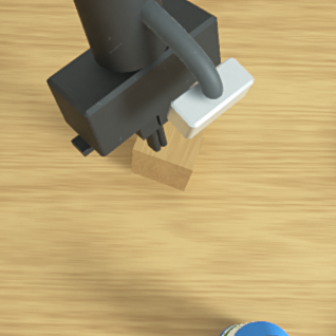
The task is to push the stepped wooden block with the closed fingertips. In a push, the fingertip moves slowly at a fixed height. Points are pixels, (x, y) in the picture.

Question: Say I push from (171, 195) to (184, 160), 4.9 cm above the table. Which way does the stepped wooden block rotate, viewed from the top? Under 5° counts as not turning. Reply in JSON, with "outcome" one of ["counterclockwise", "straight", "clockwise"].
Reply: {"outcome": "counterclockwise"}
